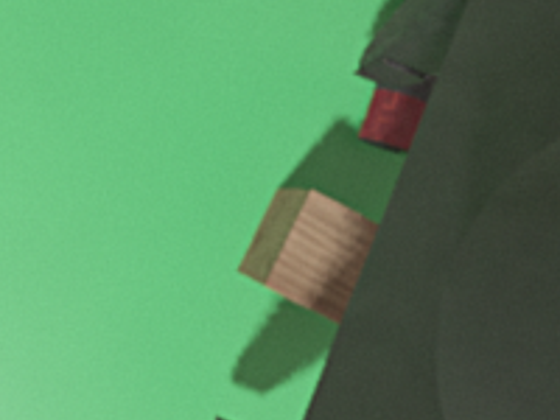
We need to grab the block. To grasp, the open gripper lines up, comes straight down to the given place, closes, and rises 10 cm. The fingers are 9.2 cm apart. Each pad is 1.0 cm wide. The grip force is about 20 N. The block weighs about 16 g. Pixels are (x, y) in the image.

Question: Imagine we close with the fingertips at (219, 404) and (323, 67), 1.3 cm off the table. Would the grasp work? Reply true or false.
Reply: true
